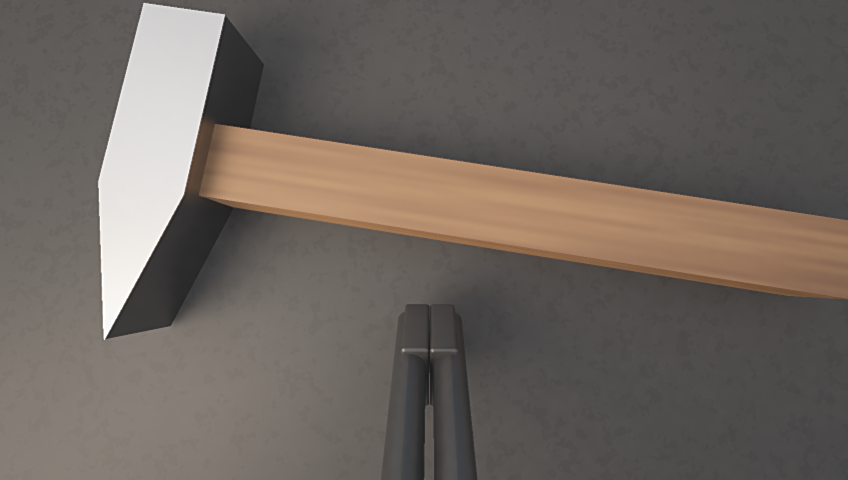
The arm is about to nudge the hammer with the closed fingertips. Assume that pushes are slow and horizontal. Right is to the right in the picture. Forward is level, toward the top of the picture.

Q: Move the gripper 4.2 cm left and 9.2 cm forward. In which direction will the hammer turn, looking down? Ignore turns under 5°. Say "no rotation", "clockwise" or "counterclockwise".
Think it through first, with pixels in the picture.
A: The push goes from [429, 332] to [310, 63].
In the picture, it goes mostly up.
The center of mass is at [223, 157]. Projected to the push's height, it's at [230, 161].
The push's line passes right of the center of mass.
Pushing up, right of the center of mass, turns it counterclockwise.
Answer: counterclockwise

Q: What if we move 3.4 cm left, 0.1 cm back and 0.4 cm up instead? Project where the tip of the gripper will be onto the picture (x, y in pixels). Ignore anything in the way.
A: [319, 336]
